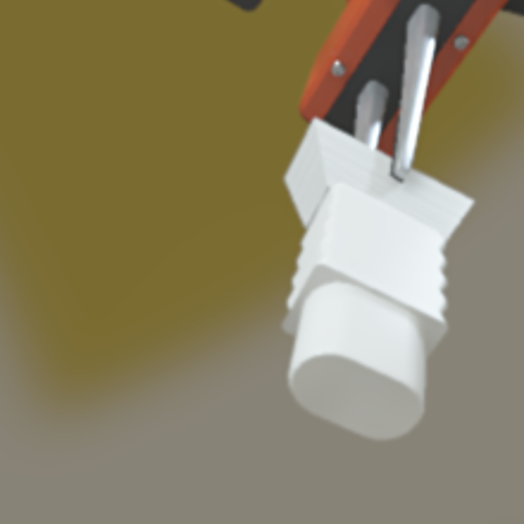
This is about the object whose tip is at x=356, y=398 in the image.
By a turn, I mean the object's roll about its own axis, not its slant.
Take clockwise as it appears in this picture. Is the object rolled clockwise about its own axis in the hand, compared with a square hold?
No
